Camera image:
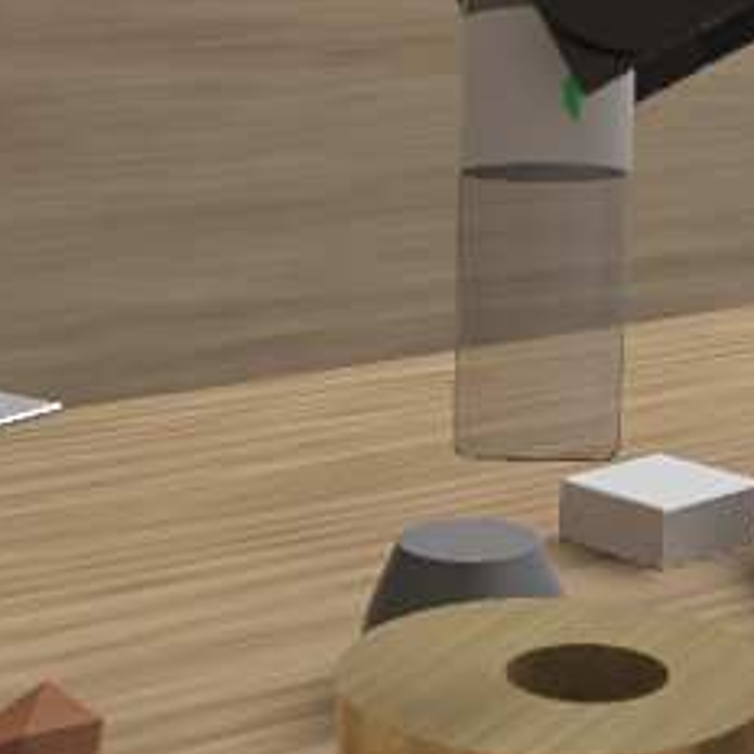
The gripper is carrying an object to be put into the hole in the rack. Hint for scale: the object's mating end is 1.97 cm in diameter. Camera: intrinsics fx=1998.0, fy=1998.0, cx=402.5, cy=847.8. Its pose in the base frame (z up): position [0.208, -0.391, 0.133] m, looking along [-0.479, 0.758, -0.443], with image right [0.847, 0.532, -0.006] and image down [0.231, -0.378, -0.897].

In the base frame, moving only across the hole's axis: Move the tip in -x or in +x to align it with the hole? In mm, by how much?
5.6 mm +x

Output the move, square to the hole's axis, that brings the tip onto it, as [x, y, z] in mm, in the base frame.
[5.6, 4.1, 0.0]

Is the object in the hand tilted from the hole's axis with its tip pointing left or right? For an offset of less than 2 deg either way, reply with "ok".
ok

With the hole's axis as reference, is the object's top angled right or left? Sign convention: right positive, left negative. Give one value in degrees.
0

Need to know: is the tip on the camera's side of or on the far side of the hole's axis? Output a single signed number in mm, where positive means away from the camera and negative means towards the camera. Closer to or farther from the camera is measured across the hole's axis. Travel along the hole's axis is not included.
-1.0

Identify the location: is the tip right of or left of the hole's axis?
left

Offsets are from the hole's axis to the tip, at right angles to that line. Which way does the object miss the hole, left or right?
left

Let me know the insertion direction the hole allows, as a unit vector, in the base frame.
[0.00, 0.00, -1.00]

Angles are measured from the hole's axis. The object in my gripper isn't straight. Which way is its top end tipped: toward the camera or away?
Away from the camera.
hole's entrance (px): (587,672)
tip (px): (536,459)
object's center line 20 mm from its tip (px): (541,283)
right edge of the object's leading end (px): (611,460)
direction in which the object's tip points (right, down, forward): [-0.01, 0.98, 0.22]
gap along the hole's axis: 27.1 mm
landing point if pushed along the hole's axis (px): (531,674)
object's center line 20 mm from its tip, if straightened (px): (540,286)
